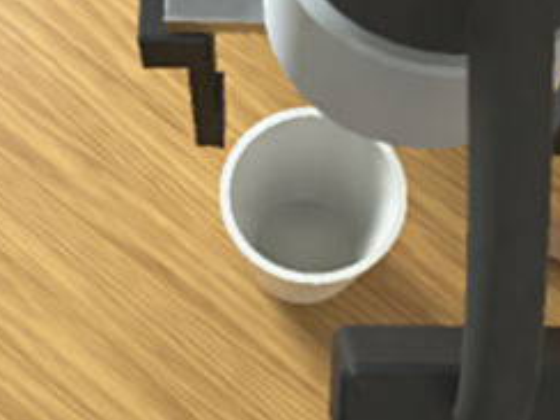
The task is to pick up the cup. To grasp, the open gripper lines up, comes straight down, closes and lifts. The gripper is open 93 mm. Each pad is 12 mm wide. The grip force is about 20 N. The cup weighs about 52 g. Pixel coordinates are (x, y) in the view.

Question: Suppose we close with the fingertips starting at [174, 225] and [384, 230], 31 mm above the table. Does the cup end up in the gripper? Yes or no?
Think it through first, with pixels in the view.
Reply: Way in: a finger hits the cup at [398, 204].
Answer: No
